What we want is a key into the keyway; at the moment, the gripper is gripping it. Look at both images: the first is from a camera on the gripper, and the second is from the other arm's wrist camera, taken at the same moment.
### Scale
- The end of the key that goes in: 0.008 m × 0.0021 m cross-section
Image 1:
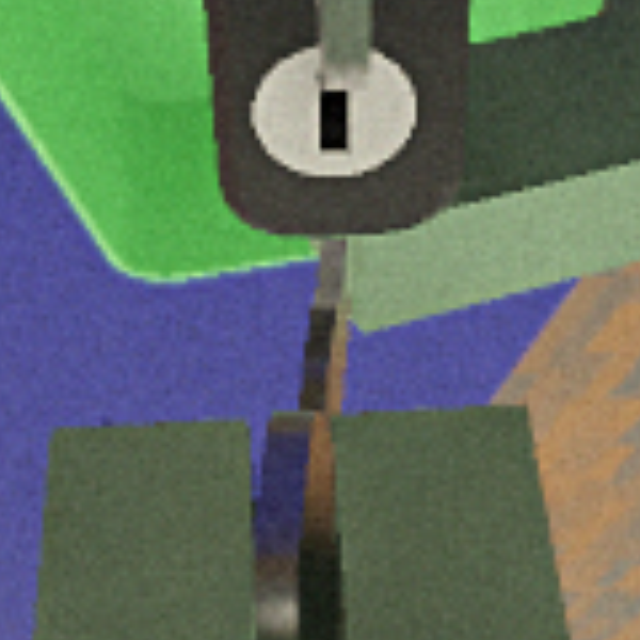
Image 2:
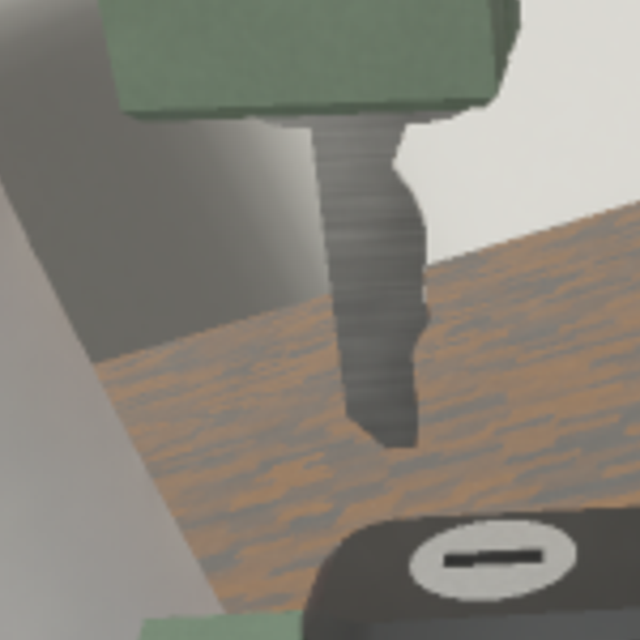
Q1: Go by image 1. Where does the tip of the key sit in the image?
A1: [336, 251]
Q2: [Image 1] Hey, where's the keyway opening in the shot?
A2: [334, 112]
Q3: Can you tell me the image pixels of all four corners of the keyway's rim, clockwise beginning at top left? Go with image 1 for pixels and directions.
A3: [318, 72], [349, 70], [350, 151], [320, 152]
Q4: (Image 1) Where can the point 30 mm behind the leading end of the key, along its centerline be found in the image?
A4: [307, 528]
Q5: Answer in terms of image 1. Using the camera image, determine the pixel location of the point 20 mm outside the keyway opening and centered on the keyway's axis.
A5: [348, 268]
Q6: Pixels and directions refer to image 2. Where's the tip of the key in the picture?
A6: [402, 444]
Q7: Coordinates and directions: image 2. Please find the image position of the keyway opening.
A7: [494, 558]
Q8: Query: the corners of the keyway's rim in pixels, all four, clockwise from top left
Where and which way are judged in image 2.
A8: [445, 553], [545, 548], [544, 563], [441, 568]
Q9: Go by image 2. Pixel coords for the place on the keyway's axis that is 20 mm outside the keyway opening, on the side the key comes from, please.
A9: [469, 333]
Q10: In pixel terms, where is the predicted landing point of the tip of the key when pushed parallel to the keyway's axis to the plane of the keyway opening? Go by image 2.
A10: [417, 559]
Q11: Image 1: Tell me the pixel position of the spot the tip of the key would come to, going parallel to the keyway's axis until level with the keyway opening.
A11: [329, 171]
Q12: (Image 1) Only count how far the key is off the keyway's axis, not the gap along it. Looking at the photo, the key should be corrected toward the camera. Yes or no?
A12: Yes
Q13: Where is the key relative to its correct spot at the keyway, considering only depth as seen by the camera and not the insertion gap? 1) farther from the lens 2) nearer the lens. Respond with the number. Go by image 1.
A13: 1
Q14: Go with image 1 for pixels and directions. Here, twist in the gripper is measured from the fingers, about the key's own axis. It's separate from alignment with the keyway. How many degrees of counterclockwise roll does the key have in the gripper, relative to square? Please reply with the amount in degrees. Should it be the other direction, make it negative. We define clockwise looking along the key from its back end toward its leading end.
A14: 5
